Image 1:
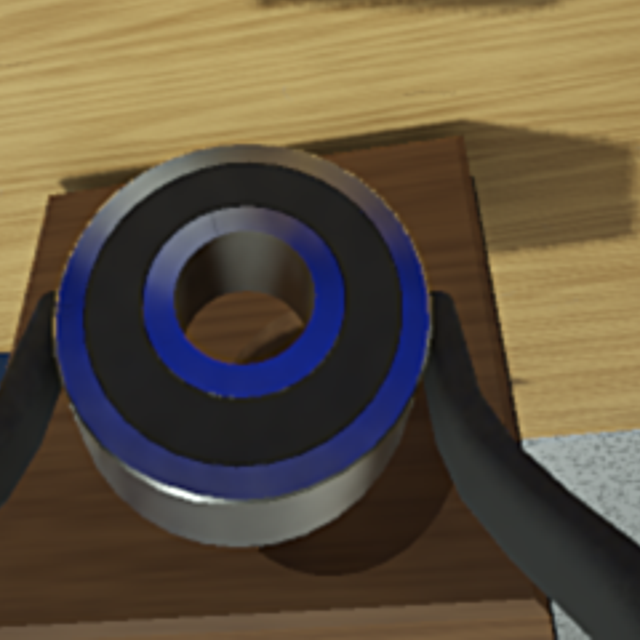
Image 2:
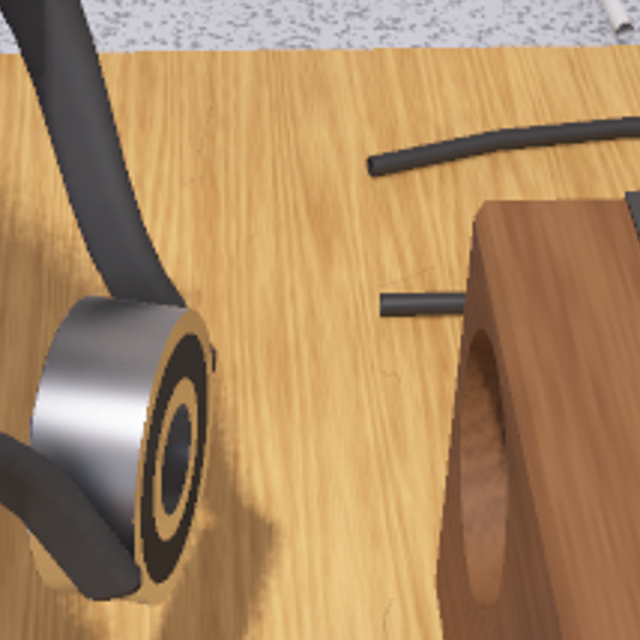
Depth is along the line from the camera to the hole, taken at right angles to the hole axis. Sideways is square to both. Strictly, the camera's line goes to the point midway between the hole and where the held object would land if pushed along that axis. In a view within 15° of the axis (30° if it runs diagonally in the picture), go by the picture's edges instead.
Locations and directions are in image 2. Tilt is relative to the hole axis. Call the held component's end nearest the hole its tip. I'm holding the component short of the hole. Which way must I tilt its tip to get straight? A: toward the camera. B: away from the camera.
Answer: B
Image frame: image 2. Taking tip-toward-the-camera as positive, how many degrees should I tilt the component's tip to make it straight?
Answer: -12 degrees
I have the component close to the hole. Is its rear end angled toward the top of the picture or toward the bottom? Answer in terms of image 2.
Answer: Top
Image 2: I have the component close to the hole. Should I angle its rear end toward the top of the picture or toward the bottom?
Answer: Bottom
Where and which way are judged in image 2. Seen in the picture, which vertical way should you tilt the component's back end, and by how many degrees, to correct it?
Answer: Down, 10°
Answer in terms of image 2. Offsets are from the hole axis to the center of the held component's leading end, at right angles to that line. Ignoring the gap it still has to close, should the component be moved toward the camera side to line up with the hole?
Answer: No
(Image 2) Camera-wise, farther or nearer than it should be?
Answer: Nearer
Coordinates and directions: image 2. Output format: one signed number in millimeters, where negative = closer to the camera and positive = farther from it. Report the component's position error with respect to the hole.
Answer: -5.9
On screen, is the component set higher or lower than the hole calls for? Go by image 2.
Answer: higher
